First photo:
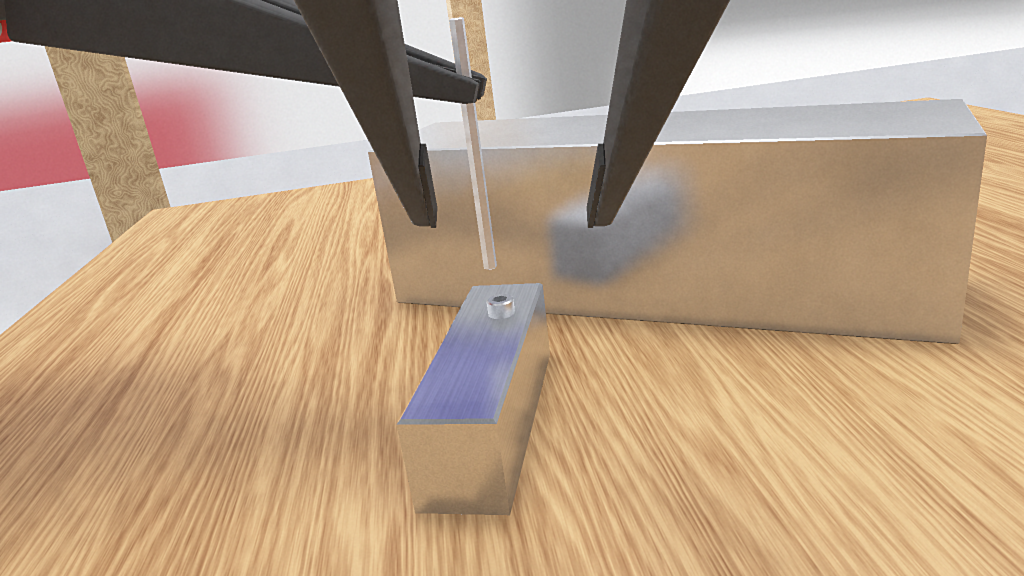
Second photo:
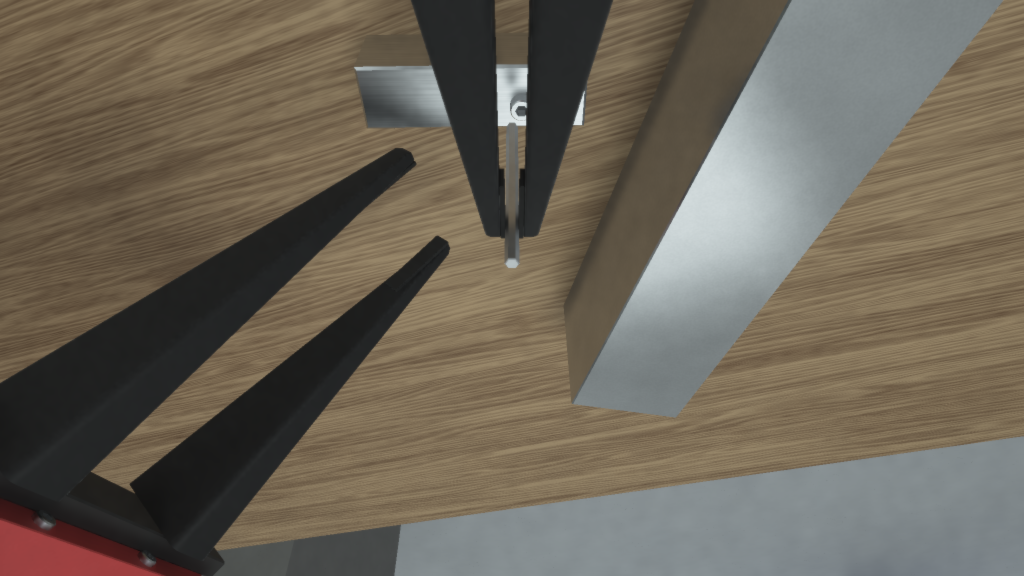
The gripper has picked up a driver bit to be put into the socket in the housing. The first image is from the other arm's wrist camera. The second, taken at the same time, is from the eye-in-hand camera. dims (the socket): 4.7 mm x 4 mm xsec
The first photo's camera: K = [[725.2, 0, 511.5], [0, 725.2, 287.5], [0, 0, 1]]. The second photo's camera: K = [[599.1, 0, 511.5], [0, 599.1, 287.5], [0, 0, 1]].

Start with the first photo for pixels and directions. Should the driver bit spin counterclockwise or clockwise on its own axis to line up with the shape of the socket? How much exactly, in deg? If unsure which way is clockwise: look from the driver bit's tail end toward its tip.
1 degree counterclockwise
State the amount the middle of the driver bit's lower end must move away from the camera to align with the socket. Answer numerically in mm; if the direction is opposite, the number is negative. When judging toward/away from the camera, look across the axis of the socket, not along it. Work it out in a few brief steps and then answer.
The first photo: tip at [490, 267], socket at [499, 298]
The second photo: tip at [512, 126], socket at [521, 111]
Let g be the gap along the axis, d the offset away from the first photo's camera, and s the offset to the right in the first photo
s ≈ -1.4 mm
In the first photo it looks 9.1 mm out along the axis: 0.92 g + 0.39 d = 9.1
In the second photo it looks -3.3 mm across the axis (right is positive): 0.97 d + 0.23 s = -3.3
Solving: g = 11.2 mm, d = -3.1 mm
Answer: 3.1
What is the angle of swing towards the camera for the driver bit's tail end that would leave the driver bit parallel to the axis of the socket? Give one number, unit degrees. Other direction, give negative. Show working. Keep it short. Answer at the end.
Tip at [490, 267]
50 mm back along its center line: [465, 86]
If it were straight, that would be at [465, 86]
The difference has a component of 0.0 px farther from the camera
At about 0.46 px/mm, that's 0.0 / 0.46 = 0.0 mm
Its tail end leans asin(0.0 / 50) = 0° that way
Answer: 0
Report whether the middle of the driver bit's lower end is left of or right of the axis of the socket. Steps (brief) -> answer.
Tip at [490, 267], socket at [499, 298]
Gap along the axis ≈ 11.1 mm
Pushed straight in, it lands at [495, 303]
Its miss has a component of 4.9 px left
Scale that way ≈ 3.45 px/mm
Offset = 4.9 / 3.45 = 1.4 mm
Answer: left
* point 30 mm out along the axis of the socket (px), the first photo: [486, 199]
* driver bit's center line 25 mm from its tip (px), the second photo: [512, 170]
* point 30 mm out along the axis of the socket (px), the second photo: [522, 160]
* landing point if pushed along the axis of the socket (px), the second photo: [512, 109]
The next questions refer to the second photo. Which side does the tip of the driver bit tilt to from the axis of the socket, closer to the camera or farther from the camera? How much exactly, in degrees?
0 degrees
